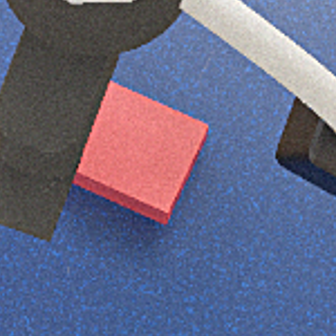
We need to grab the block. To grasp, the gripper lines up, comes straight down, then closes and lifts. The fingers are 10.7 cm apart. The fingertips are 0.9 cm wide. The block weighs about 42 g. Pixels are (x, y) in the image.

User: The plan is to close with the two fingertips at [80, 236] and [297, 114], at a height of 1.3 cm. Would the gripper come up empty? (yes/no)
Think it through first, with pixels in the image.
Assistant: Way in: clear.
The fingers overlap it by 0.9 cm from their tips.
They meet a corner or a slope.
That's too steep for friction to hold.
Answer: yes
